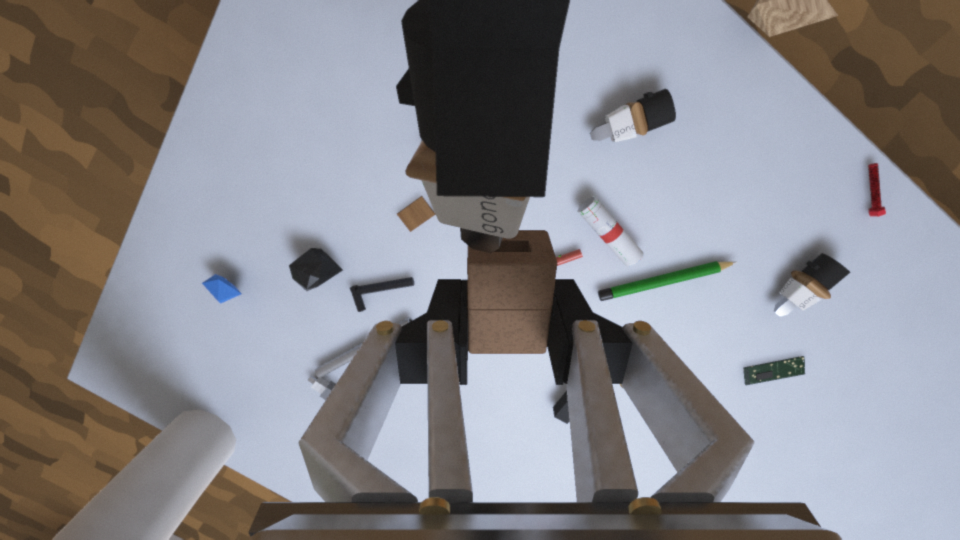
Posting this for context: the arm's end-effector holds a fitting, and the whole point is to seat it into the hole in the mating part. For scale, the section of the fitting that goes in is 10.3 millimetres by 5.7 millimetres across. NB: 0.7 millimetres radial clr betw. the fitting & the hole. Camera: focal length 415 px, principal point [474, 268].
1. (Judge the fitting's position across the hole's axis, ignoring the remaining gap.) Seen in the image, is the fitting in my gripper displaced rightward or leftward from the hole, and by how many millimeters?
Leftward, 7.7 mm

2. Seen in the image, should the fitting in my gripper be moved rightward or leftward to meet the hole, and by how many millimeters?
Rightward, 7.7 mm

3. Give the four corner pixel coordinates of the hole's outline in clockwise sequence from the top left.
[489, 239], [528, 239], [531, 251], [490, 251]

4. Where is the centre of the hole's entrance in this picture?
[510, 245]

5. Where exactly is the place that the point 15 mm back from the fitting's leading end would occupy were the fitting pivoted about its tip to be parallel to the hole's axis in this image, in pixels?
[483, 195]

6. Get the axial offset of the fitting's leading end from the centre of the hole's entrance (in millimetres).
4.1 mm

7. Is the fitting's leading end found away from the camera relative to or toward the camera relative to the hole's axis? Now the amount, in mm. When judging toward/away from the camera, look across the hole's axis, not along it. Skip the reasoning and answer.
toward, 8.6 mm

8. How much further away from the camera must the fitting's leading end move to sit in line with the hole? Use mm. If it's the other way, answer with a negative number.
8.6

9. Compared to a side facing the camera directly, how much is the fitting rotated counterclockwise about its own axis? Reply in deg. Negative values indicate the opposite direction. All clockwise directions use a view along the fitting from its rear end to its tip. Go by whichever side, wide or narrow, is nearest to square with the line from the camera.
-17

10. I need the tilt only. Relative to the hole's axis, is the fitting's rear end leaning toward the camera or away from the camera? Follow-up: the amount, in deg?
toward, 23 degrees

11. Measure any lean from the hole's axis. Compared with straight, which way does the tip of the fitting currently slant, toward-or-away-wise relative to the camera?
Away from the camera

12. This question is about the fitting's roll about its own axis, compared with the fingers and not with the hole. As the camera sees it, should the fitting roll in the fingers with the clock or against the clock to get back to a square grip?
against the clock

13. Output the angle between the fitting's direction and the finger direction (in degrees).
33 degrees

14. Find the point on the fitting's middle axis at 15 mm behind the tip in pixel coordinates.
[482, 209]

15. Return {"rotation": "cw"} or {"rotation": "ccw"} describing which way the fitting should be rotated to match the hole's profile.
{"rotation": "ccw"}

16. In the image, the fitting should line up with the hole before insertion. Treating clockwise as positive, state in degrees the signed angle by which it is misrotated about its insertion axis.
+18°

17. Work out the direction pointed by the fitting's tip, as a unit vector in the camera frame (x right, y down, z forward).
[0.03, 0.56, 0.83]

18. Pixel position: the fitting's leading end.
[483, 247]

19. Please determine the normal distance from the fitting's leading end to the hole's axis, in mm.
11.5 mm
